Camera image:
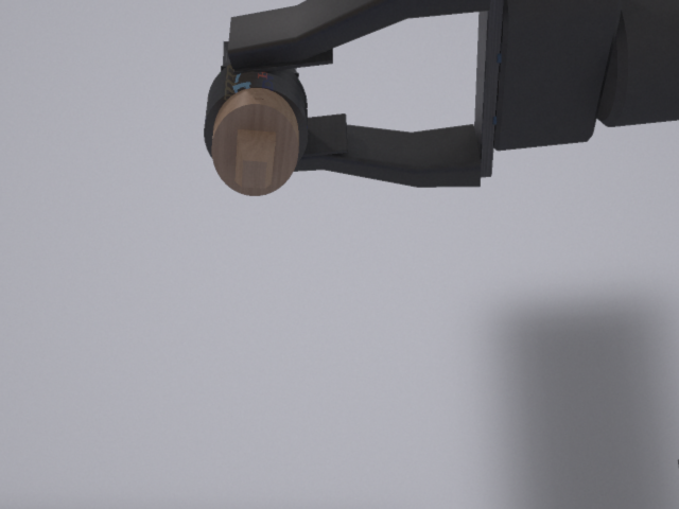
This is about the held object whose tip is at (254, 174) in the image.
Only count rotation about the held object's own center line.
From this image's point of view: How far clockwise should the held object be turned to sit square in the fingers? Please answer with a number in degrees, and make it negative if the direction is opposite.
-15

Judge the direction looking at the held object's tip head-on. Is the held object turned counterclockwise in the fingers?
no

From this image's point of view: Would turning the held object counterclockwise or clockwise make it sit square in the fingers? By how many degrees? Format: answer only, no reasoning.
counterclockwise, 15 degrees

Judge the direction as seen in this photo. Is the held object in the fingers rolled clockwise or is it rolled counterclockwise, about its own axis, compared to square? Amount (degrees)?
clockwise, 15 degrees
